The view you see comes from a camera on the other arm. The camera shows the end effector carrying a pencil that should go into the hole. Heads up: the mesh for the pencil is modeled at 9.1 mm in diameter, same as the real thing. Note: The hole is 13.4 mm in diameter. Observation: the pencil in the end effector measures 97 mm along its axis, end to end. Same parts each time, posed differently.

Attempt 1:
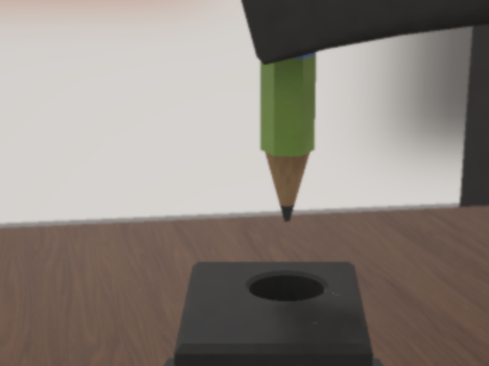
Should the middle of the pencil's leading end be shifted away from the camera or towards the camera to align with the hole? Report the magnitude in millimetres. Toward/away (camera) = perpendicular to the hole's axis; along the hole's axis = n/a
0 mm
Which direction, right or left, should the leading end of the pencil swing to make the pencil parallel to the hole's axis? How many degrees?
0°
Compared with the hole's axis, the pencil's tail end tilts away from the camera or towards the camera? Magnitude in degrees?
0°
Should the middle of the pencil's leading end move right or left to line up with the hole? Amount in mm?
0 mm

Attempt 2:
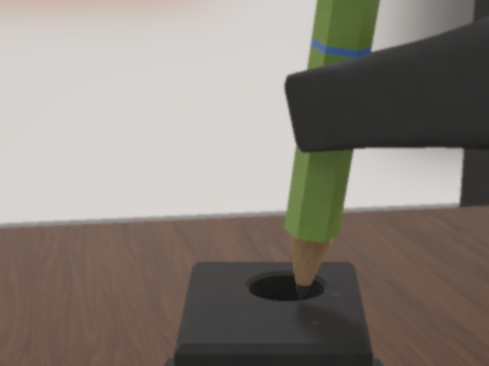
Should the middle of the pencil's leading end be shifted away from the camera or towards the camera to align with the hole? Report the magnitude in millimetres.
away, 8 mm
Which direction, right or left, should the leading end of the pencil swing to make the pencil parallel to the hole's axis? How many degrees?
right, 7°
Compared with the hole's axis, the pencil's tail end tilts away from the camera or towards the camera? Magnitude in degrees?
towards, 4°
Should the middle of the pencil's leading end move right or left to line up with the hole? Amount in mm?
left, 2 mm

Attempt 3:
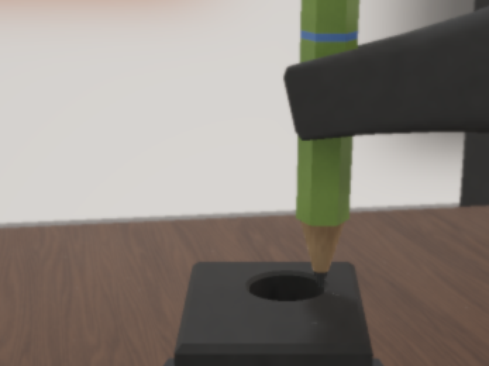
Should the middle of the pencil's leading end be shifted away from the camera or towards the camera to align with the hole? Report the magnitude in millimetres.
away, 2 mm
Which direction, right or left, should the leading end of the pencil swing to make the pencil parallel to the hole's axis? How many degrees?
right, 1°
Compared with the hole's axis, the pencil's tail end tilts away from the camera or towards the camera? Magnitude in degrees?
0°
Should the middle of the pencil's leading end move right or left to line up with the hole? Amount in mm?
left, 6 mm

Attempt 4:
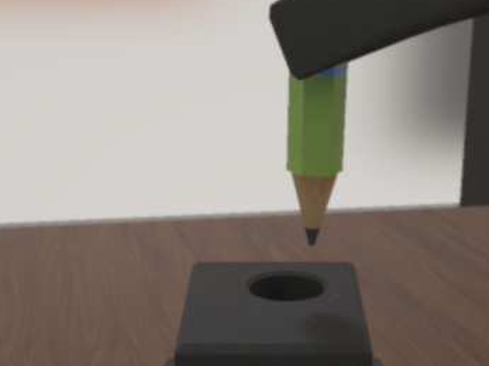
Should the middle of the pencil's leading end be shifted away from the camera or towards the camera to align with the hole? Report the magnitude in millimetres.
away, 8 mm
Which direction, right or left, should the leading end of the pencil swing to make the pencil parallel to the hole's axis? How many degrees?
right, 1°
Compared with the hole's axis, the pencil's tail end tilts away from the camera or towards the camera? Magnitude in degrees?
away, 2°
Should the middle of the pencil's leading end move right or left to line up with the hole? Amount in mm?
left, 4 mm

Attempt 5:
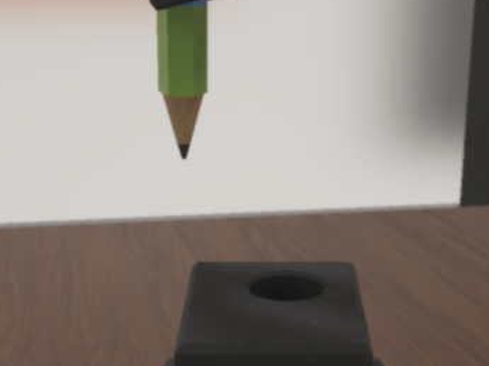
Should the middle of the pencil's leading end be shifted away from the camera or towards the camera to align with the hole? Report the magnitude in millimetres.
towards, 21 mm
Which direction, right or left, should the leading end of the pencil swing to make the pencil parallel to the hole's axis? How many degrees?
right, 2°
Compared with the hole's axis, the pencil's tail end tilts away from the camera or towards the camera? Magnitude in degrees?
0°
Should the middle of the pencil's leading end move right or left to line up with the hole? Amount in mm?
right, 18 mm

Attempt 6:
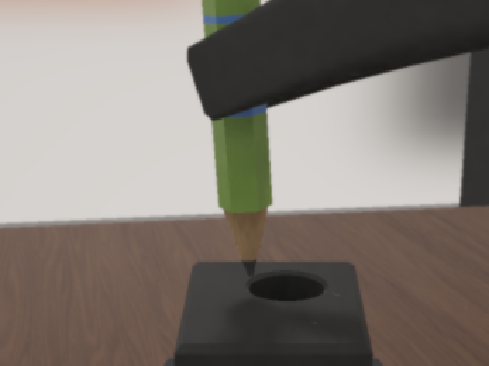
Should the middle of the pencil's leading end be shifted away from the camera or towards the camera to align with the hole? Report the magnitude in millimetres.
away, 4 mm
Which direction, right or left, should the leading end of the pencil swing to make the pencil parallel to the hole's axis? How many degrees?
left, 3°
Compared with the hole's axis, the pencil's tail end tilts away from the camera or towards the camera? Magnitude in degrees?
away, 2°
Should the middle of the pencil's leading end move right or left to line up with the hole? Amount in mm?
right, 6 mm

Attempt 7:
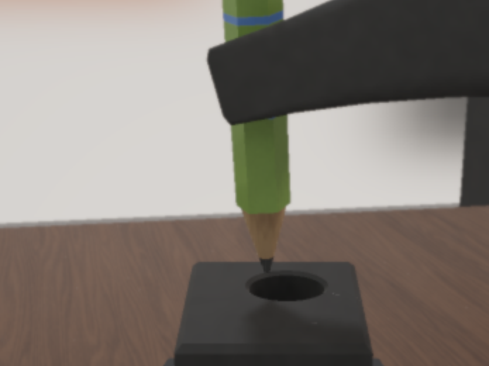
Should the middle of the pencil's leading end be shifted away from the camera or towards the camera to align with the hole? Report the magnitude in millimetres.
away, 5 mm
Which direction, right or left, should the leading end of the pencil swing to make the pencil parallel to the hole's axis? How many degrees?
left, 3°
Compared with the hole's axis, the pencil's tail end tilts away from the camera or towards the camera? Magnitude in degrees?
towards, 5°
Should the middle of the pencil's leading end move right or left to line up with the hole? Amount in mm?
right, 3 mm

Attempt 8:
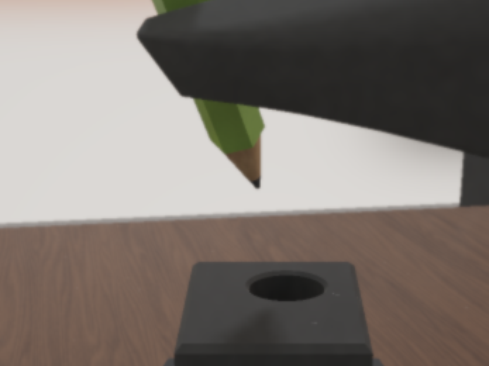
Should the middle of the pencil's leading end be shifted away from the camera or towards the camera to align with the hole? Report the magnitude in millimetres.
away, 3 mm
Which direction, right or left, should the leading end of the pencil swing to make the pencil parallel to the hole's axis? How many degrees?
left, 14°
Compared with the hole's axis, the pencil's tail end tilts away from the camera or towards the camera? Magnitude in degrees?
towards, 30°
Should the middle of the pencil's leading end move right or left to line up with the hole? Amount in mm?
right, 5 mm
